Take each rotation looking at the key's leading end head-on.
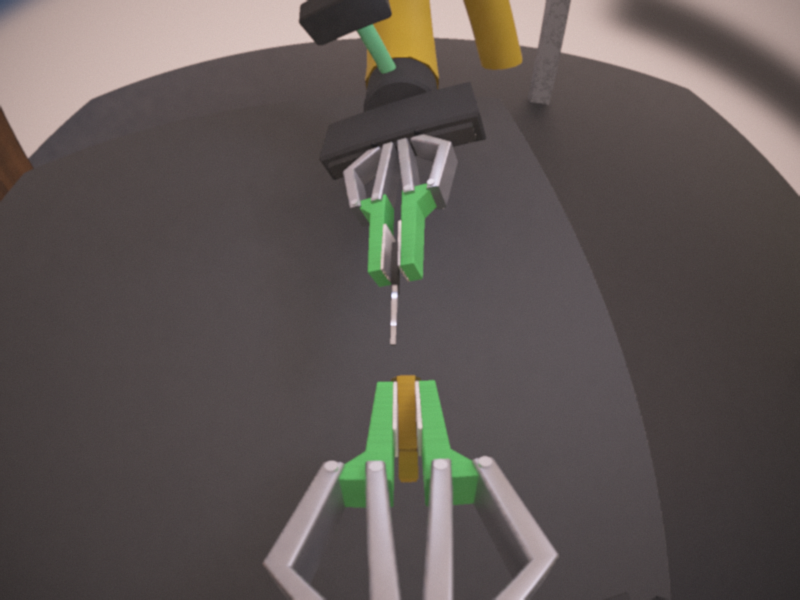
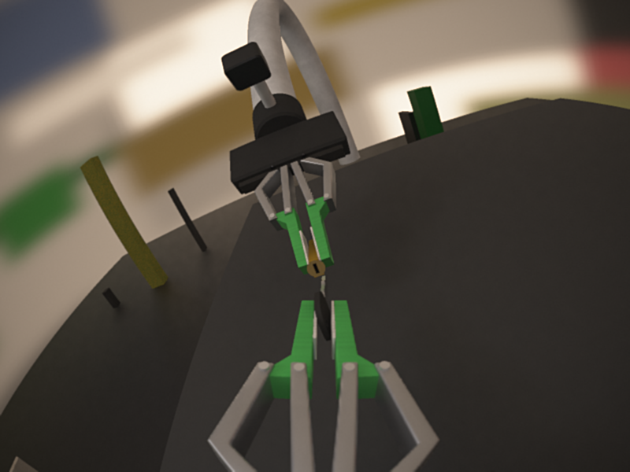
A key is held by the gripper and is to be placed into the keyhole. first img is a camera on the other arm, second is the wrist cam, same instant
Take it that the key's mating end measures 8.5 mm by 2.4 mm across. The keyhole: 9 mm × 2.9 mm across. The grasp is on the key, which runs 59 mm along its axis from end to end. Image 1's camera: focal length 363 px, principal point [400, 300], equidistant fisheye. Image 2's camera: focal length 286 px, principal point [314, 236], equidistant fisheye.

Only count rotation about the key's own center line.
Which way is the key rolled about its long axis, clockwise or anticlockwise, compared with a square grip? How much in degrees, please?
clockwise, 18°

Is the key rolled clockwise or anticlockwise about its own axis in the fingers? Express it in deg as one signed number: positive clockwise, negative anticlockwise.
18
